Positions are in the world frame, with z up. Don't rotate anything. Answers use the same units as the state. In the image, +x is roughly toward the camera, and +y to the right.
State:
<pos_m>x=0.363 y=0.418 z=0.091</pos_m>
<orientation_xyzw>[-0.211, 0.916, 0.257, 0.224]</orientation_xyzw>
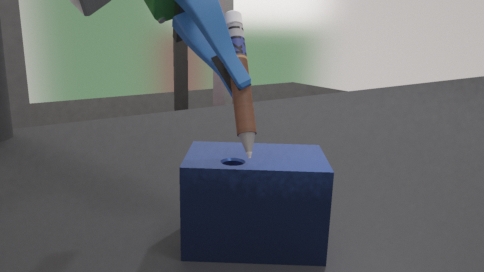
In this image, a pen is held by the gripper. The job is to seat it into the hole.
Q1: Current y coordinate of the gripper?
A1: 0.418

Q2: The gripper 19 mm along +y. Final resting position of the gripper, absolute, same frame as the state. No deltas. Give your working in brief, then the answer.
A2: Now at x=0.363 y=0.418 z=0.091
Move by x=0.000 y=0.019 z=0.000
x: 0.363 + 0.000 = 0.363
y: 0.418 + 0.019 = 0.437
z: 0.091 + 0.000 = 0.091
Final answer: x=0.363 y=0.437 z=0.091

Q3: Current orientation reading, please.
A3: [-0.211, 0.916, 0.257, 0.224]
